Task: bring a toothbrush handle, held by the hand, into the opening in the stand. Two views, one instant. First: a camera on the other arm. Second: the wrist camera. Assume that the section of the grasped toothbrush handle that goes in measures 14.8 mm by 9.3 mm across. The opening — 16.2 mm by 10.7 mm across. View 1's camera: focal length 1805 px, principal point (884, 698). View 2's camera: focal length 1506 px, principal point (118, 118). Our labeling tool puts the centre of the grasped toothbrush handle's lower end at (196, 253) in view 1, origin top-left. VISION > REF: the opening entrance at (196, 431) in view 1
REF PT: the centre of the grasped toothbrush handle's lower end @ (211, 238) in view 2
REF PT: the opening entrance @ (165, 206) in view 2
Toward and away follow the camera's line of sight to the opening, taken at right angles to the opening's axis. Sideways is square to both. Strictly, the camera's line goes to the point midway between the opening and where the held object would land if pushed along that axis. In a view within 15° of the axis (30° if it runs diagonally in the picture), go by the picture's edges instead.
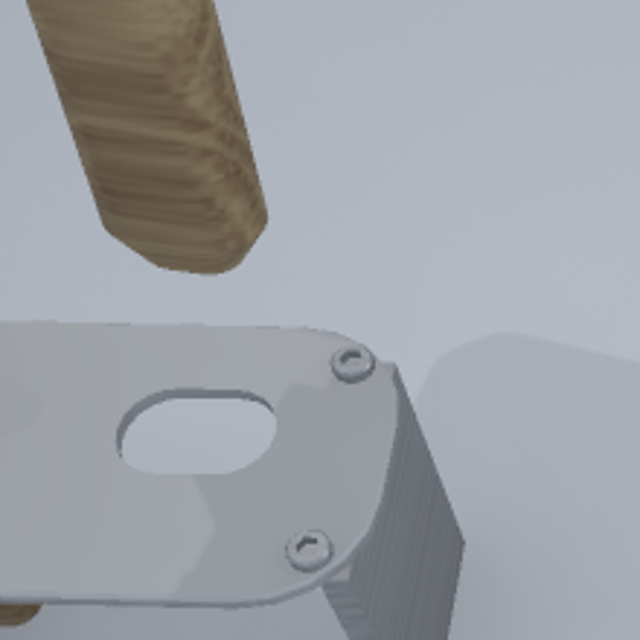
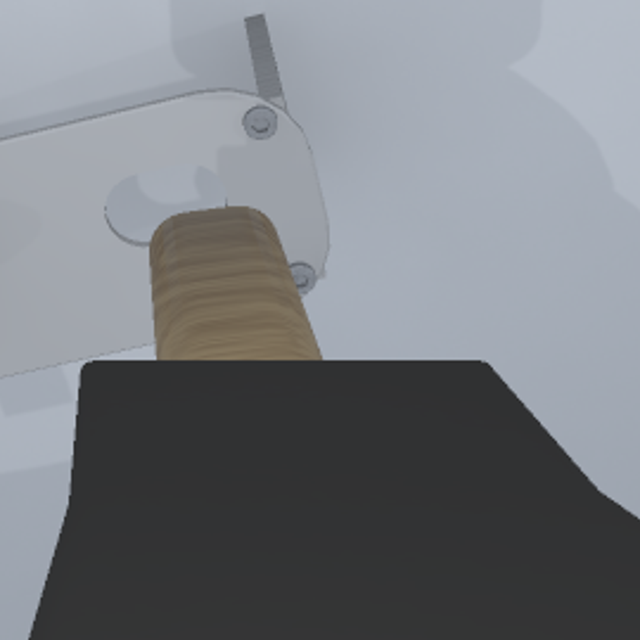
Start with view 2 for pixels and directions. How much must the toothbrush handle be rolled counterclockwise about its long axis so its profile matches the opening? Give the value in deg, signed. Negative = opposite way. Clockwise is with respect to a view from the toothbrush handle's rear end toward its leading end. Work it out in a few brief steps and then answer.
Across its leading end, its midline runs from (174, 243) to (249, 233)
Matched to the opening, that would run from (174, 247) to (248, 228)
So it's rolled about 7° clockwise
Final answer: 7

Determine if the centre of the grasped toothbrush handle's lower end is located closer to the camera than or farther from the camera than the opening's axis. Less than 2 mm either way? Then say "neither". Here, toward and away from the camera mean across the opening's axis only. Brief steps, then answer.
View 2: leading end at (211, 238), opening at (165, 206)
View 1: leading end at (196, 253), opening at (196, 431)
Let g be the gap along the axis, d the offset away from view 2's camera, and s the offset to the right in view 2
s ≈ 5.4 mm
In view 2 it looks 3.9 mm out along the axis: 0.43 g + 0.9 d - 0.03 s = 3.9
In view 1 it looks 14.2 mm out along the axis: 0.68 g - 0.51 d - 0.53 s = 14.2
Solving: g = 21.0 mm, d = -5.5 mm
Final answer: Closer

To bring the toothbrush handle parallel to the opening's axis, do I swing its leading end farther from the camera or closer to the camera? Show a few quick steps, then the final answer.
If it were straight, the toothbrush handle would be seen about 27° from end-on
It's seen about 17° from end-on
Its rear end leans 27 - 17 = 10° closer to the camera, so its leading end points farther from the camera
Final answer: Closer

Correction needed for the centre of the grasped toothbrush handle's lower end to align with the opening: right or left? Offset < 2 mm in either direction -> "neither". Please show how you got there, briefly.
Leading end at (211, 238), opening at (165, 206)
Gap along the axis ≈ 20.9 mm
Pushed straight in, it lands at (205, 164)
Its miss has a component of 41.6 px right
Scale that way ≈ 7.71 px/mm
Offset = 41.6 / 7.71 = 5.4 mm
Final answer: Left

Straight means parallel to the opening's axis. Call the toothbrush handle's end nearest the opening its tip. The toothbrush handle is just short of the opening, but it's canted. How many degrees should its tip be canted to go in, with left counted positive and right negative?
-2°

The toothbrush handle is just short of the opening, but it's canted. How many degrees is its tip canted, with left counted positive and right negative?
+2°
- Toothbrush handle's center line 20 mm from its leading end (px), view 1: (137, 57)
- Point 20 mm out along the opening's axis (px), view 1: (119, 296)
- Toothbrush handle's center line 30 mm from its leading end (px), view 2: (230, 327)
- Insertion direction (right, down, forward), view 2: [0.02, -0.38, 0.92]
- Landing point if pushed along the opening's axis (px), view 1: (267, 397)
